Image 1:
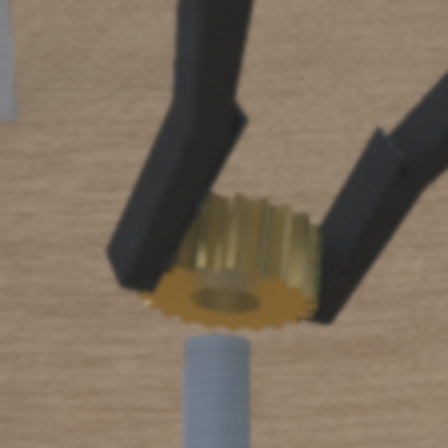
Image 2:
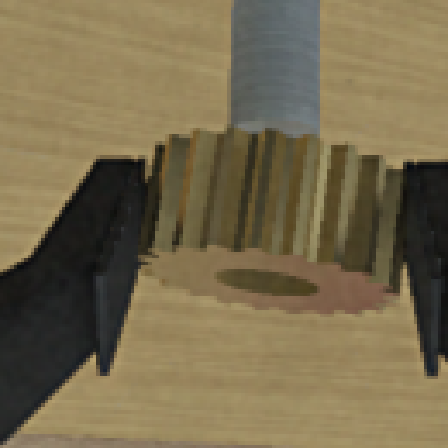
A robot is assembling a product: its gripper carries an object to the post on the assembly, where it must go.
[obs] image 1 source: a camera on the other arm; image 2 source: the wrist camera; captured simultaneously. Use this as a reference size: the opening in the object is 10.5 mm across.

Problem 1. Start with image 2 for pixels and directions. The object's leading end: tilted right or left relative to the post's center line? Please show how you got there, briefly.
Leading end at (282, 172)
10 mm back along its center line: (268, 268)
If it were straight, that would be at (280, 269)
The difference has a component of 12.2 px left
At about 10.14 px/mm, that's 12.2 / 10.14 = 1.2 mm
Its back end leans asin(1.2 / 10) = 7° that way, so its leading end points right
Answer: Right

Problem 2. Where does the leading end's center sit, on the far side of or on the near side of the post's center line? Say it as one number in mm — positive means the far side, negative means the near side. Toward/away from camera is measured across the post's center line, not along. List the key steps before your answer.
Image 2: leading end at (282, 172), post at (274, 134)
Image 1: leading end at (225, 300), post at (216, 342)
Let g be the gap along the axis, d the offset away from image 2's camera, and s the offset to the right in image 2
s ≈ 0.9 mm
In image 2 it looks 3.9 mm out along the axis: 0.95 g + 0.32 d = 3.9
In image 1 it looks 6.2 mm out along the axis: 0.96 g - 0.23 d + 0.14 s = 6.2
Solving: g = 5.4 mm, d = -3.9 mm
Answer: -3.9

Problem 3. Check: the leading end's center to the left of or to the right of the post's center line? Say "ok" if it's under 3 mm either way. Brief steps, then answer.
Leading end at (282, 172), post at (274, 134)
Gap along the axis ≈ 5.4 mm
Pushed straight on, it lands at (283, 122)
Its miss has a component of 8.6 px right
Scale that way ≈ 9.66 px/mm
Offset = 8.6 / 9.66 = 0.9 mm
Answer: ok

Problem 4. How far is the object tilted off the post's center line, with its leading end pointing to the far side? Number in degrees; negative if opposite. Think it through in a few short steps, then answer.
If it were straight, the object would be seen about 73° from end-on
It's seen about 73° from end-on
Its back end leans 73 - 73 = 0°
Answer: 0

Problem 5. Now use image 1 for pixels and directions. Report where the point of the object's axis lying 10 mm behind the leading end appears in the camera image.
(232, 238)

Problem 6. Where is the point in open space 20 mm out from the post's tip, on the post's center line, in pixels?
(216, 217)

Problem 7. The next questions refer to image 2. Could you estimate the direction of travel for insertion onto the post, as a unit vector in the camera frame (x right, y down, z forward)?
[0.01, -0.95, 0.33]

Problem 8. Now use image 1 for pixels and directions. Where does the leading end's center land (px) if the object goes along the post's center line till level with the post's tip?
(225, 336)

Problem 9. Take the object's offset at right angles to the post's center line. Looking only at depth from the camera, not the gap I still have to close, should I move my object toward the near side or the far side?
Toward the far side.

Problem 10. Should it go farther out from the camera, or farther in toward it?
Farther out from the camera, 3.7 mm.
